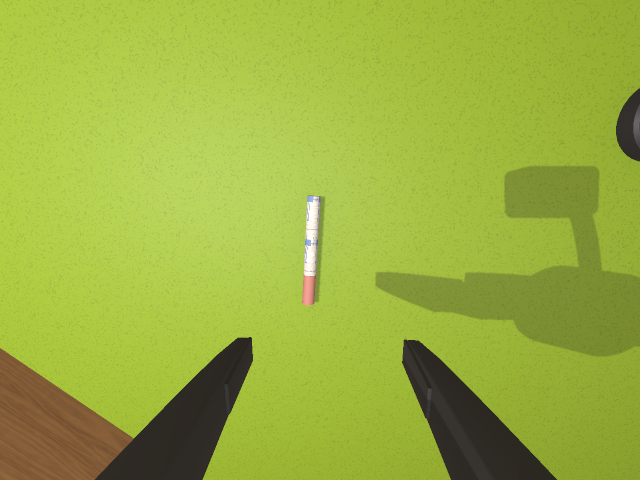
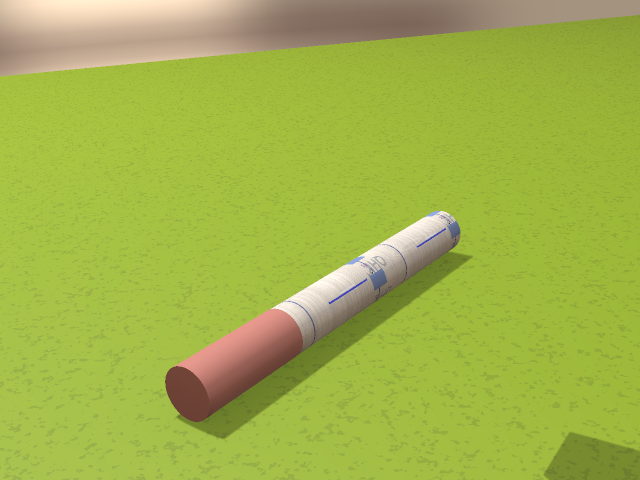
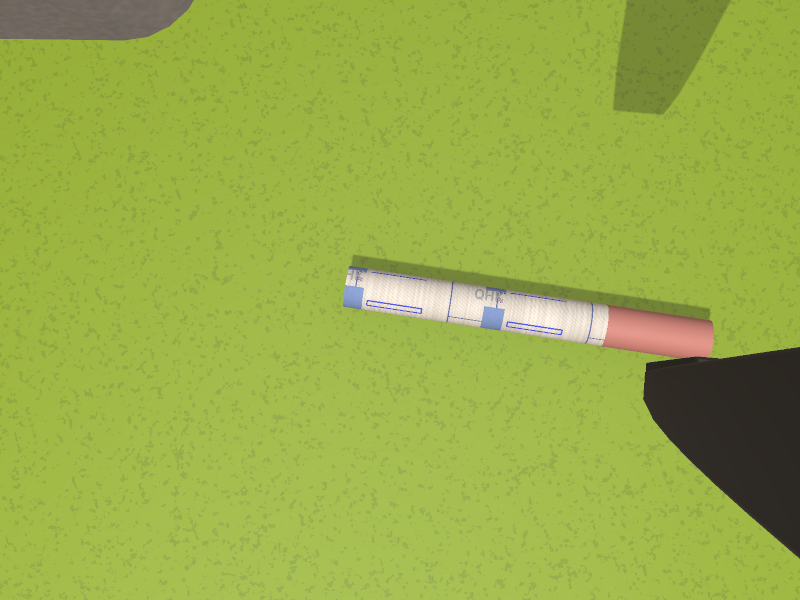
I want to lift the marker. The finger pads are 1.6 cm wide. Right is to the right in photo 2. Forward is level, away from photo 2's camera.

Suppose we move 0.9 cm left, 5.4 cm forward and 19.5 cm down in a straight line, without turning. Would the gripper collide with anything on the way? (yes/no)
yes
